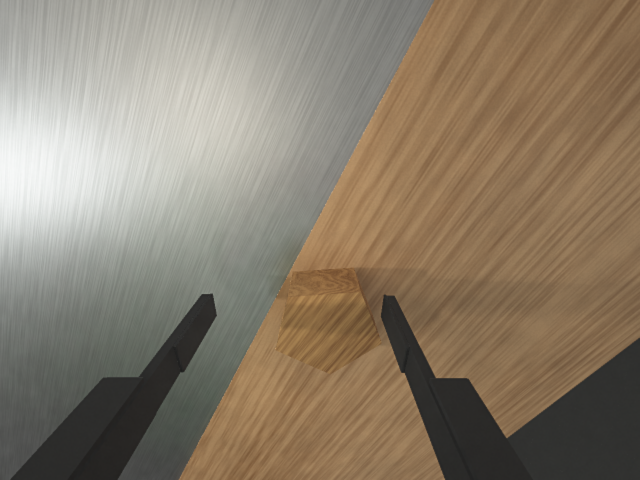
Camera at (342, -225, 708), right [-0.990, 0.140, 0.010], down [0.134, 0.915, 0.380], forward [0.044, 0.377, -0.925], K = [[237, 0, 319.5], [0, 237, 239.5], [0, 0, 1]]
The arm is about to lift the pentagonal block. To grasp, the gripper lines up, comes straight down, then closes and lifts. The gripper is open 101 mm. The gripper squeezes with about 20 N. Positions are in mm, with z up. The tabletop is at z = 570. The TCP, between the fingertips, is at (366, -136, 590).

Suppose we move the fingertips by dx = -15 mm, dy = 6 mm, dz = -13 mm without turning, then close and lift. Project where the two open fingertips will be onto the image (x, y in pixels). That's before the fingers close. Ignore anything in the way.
(248, 297) and (400, 298)

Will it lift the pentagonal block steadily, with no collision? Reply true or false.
true

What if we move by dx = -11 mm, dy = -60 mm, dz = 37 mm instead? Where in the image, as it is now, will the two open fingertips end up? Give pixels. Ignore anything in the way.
(151, 229) and (430, 232)

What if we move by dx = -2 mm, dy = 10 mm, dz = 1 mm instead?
(223, 318) and (386, 319)
